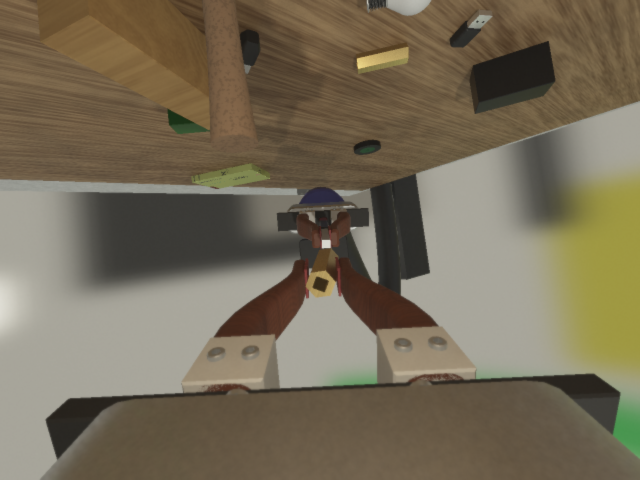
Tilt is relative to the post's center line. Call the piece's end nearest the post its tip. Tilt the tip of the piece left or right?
Left
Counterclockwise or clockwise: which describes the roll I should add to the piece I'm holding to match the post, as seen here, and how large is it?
Counterclockwise, 22°.
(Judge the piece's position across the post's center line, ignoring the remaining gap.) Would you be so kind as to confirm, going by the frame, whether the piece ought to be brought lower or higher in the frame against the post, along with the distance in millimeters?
Higher, 2 mm
